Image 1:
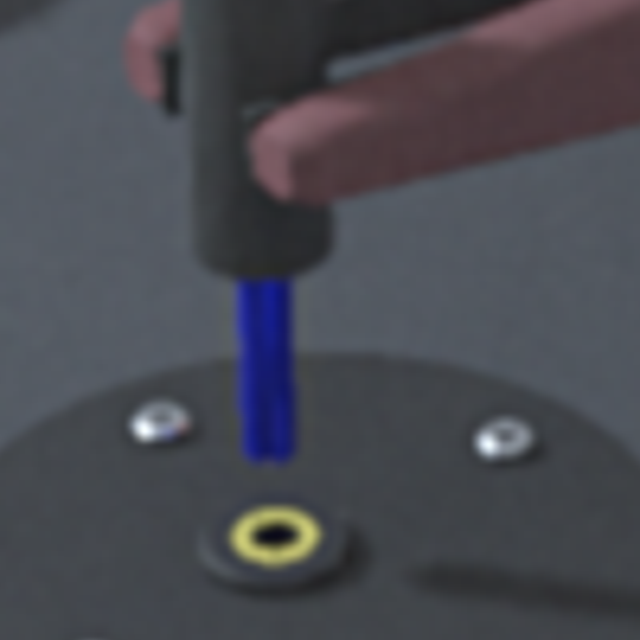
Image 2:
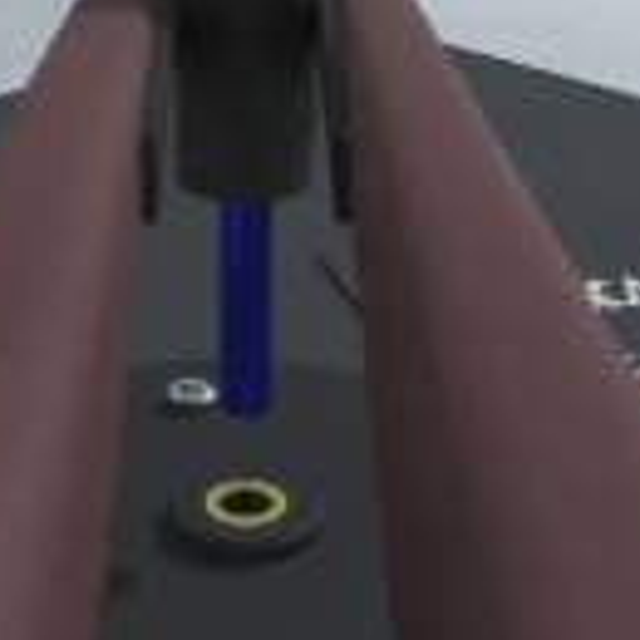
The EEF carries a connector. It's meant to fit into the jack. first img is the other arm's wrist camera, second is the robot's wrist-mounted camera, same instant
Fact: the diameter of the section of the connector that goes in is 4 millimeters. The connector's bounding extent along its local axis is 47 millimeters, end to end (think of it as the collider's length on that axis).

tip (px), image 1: (270, 456)
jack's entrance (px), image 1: (275, 536)
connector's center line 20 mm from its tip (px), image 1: (262, 220)
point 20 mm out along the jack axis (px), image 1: (266, 307)
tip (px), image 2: (246, 411)
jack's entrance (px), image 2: (246, 503)
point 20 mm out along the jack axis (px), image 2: (246, 245)
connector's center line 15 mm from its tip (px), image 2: (246, 216)
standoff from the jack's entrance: 7.2 mm
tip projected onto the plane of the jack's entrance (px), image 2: (246, 502)
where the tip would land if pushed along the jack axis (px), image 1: (273, 536)

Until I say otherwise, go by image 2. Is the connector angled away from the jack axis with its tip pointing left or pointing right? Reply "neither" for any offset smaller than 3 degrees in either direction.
neither
